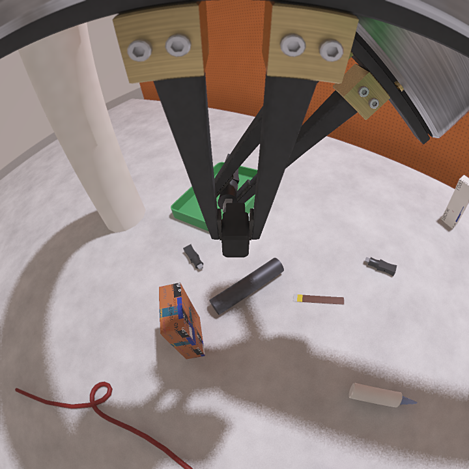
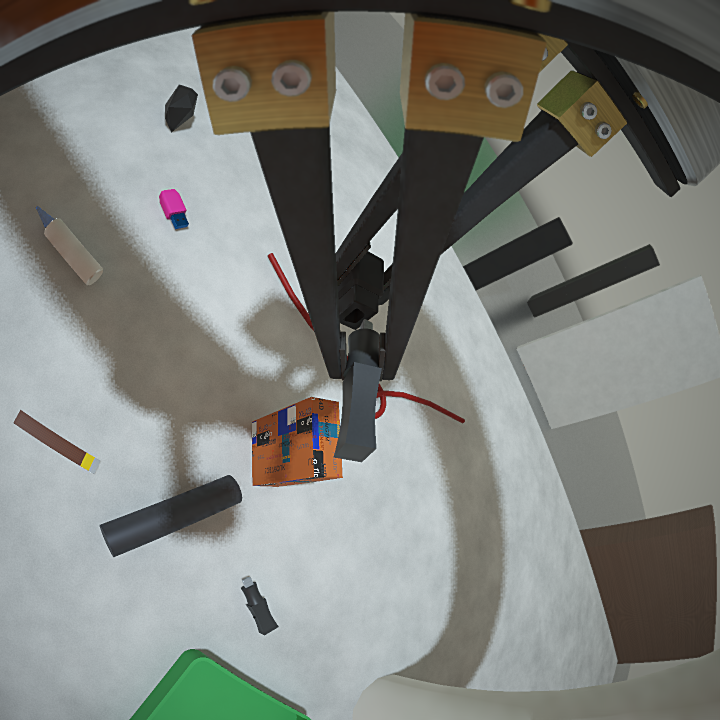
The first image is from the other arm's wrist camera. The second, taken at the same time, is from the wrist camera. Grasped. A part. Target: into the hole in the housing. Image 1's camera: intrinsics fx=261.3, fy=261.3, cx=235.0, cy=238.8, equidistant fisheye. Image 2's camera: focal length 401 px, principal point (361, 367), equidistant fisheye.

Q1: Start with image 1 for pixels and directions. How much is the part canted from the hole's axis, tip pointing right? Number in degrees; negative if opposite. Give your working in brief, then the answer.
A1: Tip at (226, 210)
20 mm back along its center line: (229, 185)
If it were straight, that would be at (227, 185)
The difference has a component of 1.4 px right
At about 1.76 px/mm, that's 1.4 / 1.76 = 0.8 mm
Its back end leans asin(0.8 / 20) = 2° that way, so its tip points left
So: -2

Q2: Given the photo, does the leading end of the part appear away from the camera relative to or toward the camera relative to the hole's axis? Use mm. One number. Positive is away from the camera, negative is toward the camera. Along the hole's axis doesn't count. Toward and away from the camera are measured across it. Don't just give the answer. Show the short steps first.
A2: Image 1: tip at (226, 210), hole at (235, 211)
Image 2: tip at (365, 325), hole at (355, 316)
Let g be the gap along the axis, d the offset away from image 1's camera, and s the offset to the right in image 1
s ≈ -4.5 mm
In image 1 it looks 0.7 mm out along the axis: 0.7 g - 0.71 d - 0.02 s = 0.7
In image 2 it looks 2.5 mm out along the axis: 0.79 g + 0.52 d - 0.31 s = 2.5
Solving: g = 1.2 mm, d = 0.3 mm
So: 0.3

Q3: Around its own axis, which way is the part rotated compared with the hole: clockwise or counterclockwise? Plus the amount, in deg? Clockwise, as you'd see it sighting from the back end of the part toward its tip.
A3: counterclockwise, 19 degrees
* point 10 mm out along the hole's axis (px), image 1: (235, 198)
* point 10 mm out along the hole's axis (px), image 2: (353, 342)
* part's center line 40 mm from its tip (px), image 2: (355, 443)
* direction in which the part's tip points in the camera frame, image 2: [0.08, -0.85, 0.52]
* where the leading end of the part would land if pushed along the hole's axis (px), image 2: (366, 322)
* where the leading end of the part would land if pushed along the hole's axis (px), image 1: (226, 211)
